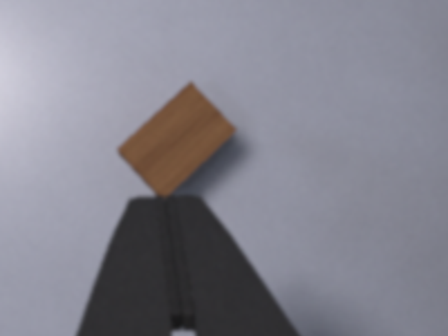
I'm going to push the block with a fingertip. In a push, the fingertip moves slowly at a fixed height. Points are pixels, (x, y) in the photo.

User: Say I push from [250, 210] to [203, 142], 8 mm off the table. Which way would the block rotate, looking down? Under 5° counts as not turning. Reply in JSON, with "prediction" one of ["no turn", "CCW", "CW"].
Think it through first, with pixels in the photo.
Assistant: In the photo, it goes mostly up.
The center of mass is at [174, 142].
The push's line passes right of the center of mass.
Pushing up, right of the center of mass, turns it counterclockwise.
Answer: {"prediction": "CCW"}
